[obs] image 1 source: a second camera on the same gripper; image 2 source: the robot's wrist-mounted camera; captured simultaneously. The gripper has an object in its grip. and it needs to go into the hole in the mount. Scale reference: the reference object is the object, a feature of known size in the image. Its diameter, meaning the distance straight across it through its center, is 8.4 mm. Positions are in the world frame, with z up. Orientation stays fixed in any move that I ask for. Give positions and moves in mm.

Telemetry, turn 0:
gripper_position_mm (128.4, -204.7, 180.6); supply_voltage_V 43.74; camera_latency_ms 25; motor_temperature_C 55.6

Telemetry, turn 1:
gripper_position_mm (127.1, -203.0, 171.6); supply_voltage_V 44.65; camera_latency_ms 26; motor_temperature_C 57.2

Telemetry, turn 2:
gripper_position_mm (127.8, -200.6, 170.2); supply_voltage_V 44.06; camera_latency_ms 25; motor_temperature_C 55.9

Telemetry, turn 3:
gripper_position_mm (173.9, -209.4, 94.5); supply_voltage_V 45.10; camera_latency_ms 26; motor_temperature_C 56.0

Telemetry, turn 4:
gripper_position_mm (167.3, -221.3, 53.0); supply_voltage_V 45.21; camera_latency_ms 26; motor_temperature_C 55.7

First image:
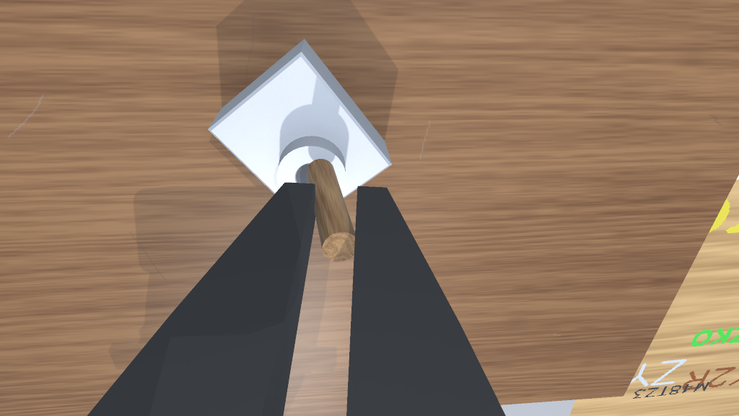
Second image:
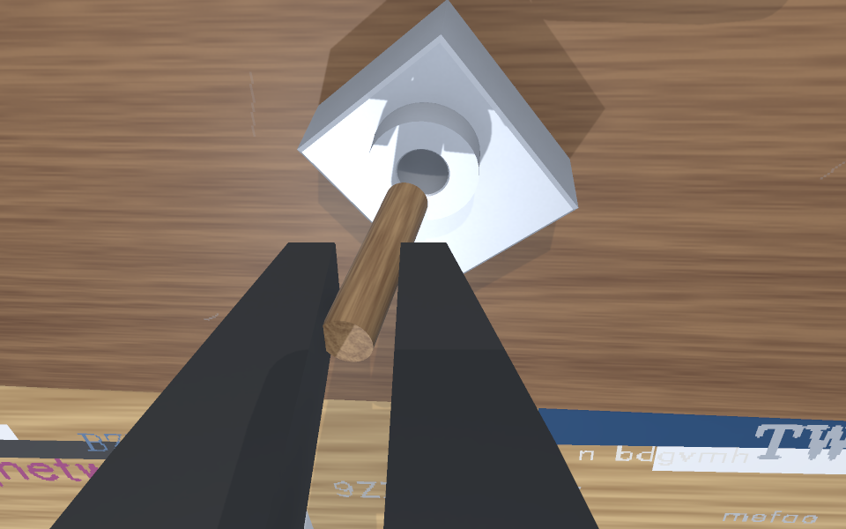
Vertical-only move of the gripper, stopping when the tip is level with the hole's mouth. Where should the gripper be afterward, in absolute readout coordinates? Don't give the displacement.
(167.3, -221.3, 49.4)
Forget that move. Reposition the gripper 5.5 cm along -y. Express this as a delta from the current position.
(0.0, -55.0, 0.0)
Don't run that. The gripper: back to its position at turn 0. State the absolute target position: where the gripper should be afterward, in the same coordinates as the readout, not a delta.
(128.4, -204.7, 180.6)
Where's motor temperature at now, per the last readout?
55.7 C
